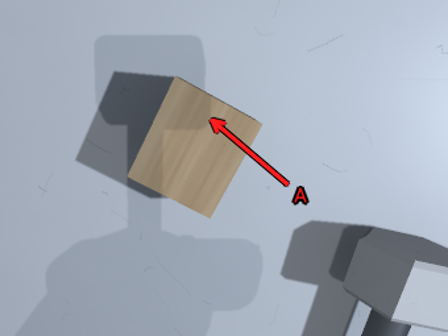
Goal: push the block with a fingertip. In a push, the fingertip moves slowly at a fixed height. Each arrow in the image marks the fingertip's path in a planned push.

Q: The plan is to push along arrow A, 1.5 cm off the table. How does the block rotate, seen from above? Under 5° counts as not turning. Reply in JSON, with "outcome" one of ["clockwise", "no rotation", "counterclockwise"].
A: {"outcome": "counterclockwise"}
